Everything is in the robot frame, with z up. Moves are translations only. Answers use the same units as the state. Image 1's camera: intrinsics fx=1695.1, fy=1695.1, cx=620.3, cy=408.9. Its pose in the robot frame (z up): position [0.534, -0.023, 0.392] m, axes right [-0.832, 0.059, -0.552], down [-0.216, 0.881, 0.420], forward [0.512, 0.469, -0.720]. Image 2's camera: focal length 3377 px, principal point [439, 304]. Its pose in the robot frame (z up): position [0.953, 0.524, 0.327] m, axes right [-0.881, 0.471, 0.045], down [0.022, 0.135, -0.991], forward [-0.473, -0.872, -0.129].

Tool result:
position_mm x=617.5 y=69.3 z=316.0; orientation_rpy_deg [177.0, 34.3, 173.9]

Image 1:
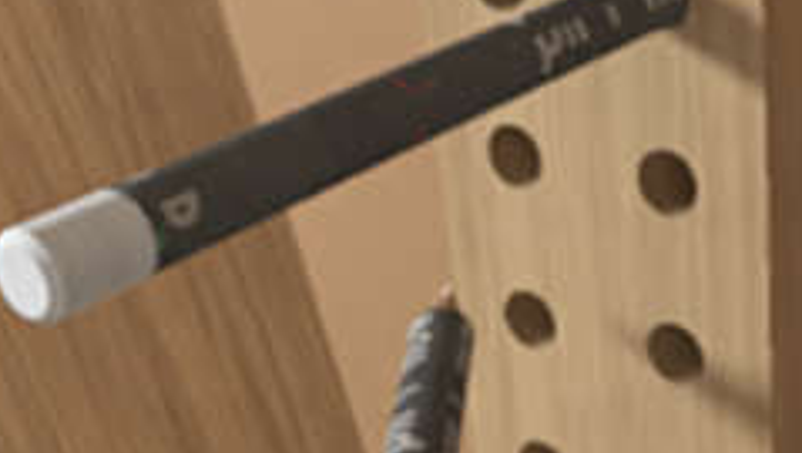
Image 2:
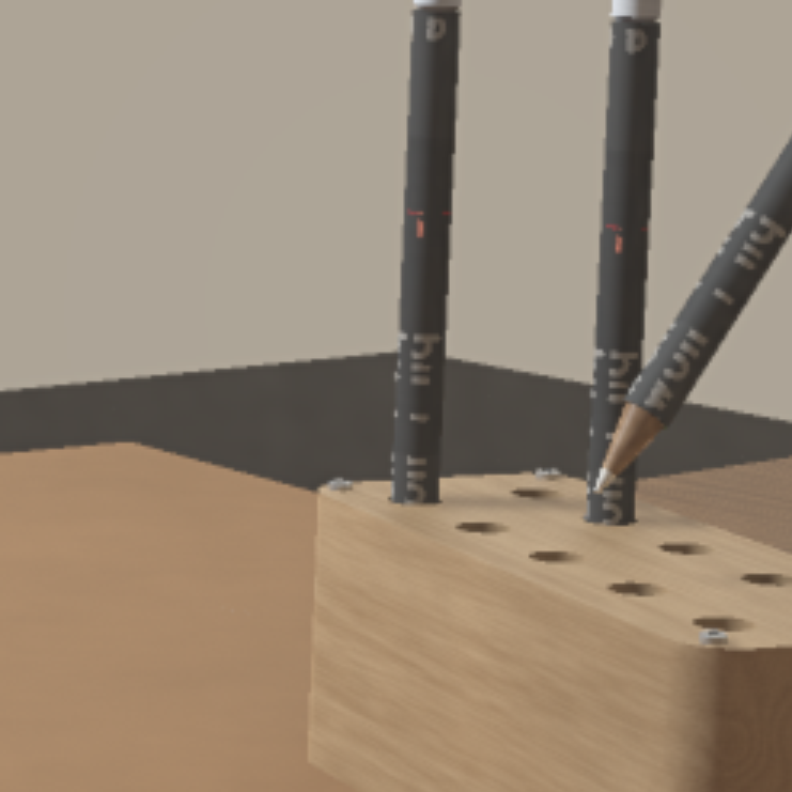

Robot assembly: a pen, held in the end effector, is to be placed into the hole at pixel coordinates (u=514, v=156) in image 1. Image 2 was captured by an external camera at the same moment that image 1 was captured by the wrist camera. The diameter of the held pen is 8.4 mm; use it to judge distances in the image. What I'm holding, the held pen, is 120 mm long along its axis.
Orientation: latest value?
[177.0, 34.3, 173.9]
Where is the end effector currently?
x=617.5 y=69.3 z=316.0
